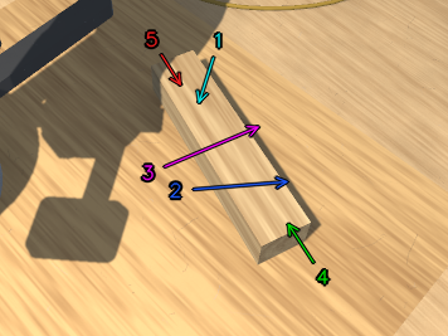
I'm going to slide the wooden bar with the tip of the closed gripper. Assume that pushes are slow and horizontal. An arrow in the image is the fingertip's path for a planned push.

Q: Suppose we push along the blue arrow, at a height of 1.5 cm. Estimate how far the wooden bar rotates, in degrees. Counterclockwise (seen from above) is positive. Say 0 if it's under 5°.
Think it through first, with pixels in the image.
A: The push goes from (193, 189) to (286, 181).
In the image, it goes mostly right.
The center of mass is at (222, 147).
The push's line passes below the center of mass.
Pushing right, below the center of mass, turns it counterclockwise.
Answer: 33
